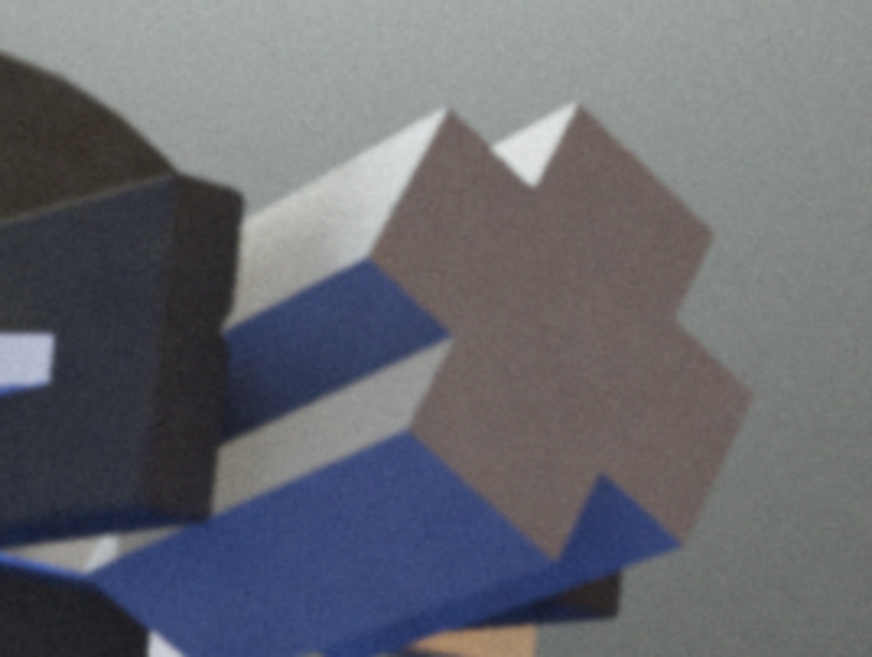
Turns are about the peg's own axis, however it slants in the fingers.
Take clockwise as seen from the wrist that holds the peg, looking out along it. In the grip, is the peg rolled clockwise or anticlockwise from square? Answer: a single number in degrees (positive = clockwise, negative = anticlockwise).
-30

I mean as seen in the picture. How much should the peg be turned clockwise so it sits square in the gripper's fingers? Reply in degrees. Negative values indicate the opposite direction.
-30

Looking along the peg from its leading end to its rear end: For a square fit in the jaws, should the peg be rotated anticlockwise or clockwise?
anticlockwise
